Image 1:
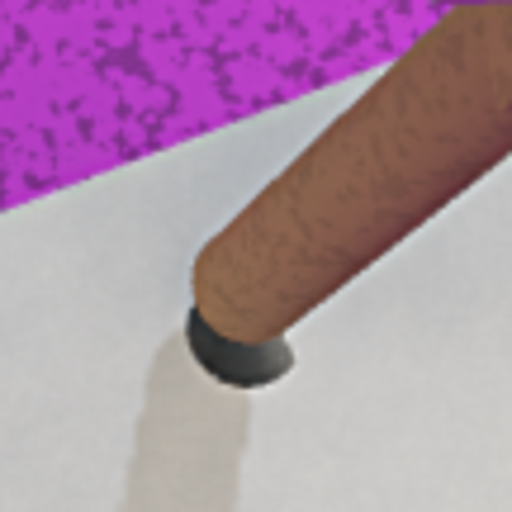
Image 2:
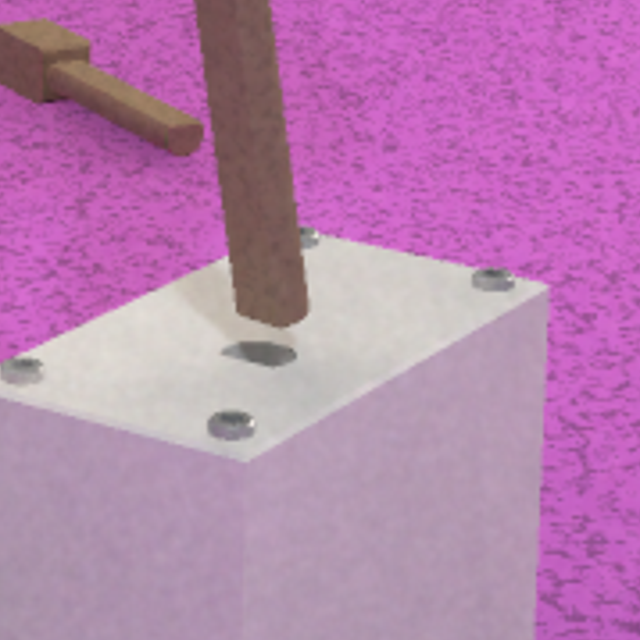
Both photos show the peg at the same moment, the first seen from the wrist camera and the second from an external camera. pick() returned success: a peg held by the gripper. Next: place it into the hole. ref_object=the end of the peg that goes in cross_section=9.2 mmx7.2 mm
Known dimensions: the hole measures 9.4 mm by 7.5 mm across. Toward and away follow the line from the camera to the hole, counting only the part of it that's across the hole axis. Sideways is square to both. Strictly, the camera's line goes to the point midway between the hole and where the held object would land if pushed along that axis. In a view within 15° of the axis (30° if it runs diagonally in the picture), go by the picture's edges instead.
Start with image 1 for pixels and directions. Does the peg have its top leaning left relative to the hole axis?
No
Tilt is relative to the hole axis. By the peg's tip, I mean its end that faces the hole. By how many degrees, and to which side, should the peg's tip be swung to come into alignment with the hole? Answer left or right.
8 degrees, right
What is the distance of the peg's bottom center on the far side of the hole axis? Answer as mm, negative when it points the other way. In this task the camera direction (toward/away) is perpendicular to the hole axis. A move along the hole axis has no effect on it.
+1
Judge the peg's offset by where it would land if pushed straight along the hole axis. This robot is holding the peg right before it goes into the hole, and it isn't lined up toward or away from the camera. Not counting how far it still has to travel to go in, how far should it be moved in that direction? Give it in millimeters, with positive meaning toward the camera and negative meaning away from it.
+1 mm
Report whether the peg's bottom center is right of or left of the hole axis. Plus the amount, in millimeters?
2 mm left
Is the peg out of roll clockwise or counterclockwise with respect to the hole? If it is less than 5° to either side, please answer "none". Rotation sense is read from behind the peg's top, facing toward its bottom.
Clockwise
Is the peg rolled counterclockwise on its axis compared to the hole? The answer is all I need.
No
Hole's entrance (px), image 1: (245, 330)
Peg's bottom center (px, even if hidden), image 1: (245, 288)
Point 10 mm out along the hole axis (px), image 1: (270, 291)
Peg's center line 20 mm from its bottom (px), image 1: (344, 202)
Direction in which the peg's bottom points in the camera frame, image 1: [-0.33, 0.44, 0.83]
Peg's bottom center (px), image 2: (273, 315)
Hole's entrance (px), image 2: (257, 354)
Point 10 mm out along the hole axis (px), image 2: (259, 278)
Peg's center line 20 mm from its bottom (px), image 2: (253, 166)
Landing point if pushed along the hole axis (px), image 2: (272, 357)
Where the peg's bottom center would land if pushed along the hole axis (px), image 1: (232, 309)
